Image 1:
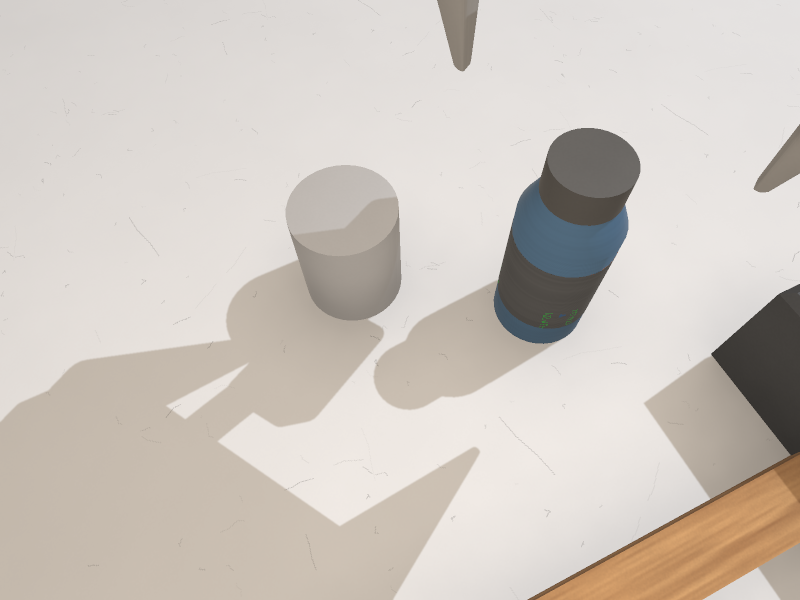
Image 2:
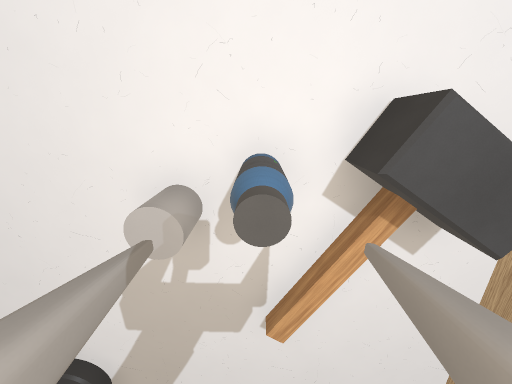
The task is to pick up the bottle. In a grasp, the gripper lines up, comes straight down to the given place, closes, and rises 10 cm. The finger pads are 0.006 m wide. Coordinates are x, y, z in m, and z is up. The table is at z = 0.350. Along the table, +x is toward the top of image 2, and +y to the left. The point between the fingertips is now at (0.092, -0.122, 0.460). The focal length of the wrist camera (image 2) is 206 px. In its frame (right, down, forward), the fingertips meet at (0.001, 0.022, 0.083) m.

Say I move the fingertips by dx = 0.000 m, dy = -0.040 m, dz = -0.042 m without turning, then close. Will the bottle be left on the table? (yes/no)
yes
